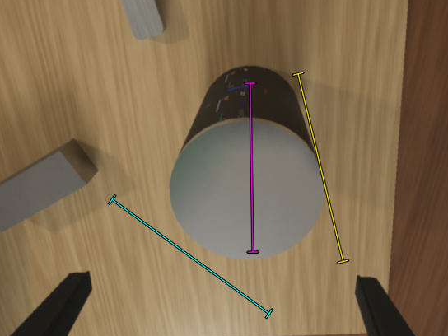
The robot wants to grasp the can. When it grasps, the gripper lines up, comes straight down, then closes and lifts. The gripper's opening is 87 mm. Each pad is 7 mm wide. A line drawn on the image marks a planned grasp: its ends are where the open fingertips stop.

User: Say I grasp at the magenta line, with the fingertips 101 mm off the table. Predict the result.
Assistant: It's held firmly, and lifts cleanly.
